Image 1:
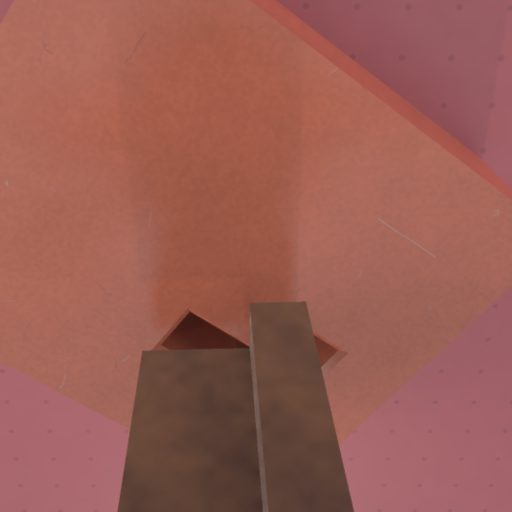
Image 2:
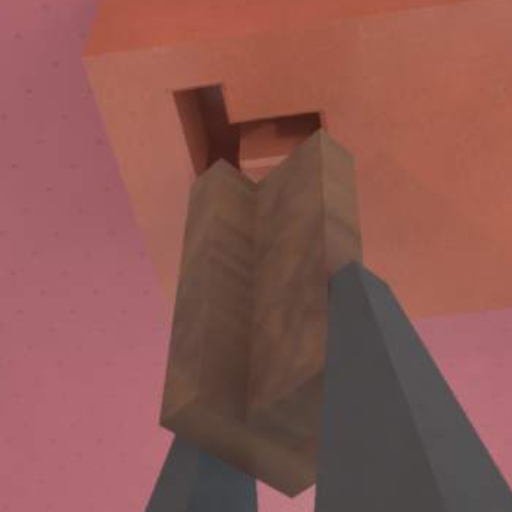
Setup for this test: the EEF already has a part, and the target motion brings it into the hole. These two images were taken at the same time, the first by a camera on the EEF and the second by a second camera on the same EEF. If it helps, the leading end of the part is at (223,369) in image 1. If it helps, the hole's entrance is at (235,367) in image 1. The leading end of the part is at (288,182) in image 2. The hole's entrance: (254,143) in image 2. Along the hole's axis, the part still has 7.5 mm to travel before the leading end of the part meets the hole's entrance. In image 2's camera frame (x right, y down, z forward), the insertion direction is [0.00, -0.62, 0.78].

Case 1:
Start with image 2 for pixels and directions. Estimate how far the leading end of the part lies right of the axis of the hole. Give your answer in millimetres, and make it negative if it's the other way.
+6
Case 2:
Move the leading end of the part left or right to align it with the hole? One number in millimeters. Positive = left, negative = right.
+6
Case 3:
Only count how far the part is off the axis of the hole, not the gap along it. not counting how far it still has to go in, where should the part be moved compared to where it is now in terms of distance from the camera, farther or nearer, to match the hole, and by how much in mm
nearer, 3 mm
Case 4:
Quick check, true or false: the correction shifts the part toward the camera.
True
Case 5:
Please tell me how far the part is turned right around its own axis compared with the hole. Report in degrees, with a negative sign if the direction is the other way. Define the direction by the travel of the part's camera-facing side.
-38
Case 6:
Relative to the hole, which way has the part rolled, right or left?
Left
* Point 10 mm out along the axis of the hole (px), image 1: (237,414)
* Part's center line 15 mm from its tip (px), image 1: (225,452)
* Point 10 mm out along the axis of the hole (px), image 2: (252,177)
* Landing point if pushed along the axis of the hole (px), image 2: (288,156)
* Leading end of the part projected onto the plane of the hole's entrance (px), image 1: (222,336)
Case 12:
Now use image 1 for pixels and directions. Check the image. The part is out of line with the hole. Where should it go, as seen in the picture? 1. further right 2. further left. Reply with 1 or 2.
1
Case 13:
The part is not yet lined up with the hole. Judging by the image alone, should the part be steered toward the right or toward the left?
Toward the right
